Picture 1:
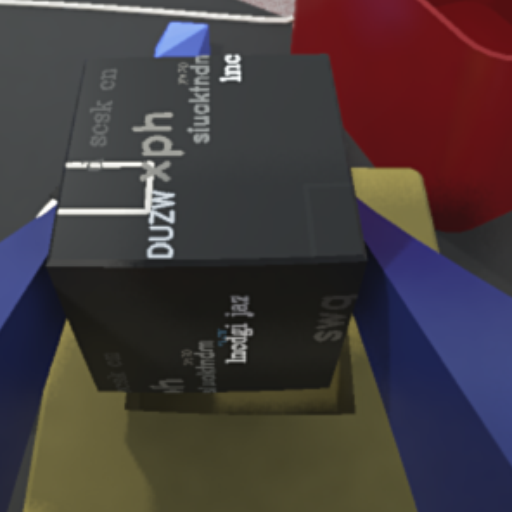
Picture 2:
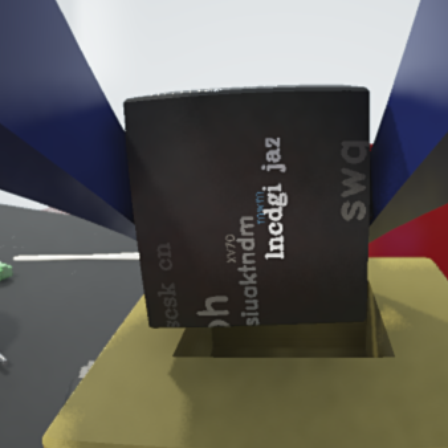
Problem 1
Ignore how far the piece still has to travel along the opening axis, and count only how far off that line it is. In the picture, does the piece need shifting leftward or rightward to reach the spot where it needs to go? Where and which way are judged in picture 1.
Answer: It needs shifting rightward.

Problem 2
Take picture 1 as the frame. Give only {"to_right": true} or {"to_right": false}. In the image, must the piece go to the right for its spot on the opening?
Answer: {"to_right": true}

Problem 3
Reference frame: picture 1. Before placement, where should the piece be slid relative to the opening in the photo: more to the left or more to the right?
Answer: It should be slid more to the right.

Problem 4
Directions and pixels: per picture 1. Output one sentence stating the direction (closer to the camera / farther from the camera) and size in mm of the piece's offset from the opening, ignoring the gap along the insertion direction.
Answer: The piece is 1 mm farther from the camera.

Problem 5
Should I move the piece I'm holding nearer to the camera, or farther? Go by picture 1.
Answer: I should move it nearer.

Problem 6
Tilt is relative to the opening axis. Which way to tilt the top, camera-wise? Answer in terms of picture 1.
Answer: Away from the camera.

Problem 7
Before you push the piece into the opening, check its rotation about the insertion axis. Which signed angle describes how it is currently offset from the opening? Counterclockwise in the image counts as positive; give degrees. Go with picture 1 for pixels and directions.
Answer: +2.4°
